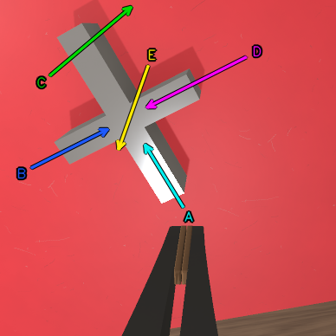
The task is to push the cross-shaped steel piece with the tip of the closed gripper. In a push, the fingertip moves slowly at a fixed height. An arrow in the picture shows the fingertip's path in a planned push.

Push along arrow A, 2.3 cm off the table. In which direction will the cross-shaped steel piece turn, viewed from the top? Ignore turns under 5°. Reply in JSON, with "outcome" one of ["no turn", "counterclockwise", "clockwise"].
{"outcome": "no turn"}

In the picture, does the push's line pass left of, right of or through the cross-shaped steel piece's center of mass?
Through it

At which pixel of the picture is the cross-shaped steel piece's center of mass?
[130, 115]

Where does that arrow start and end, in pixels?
From [183, 206] to [145, 145]
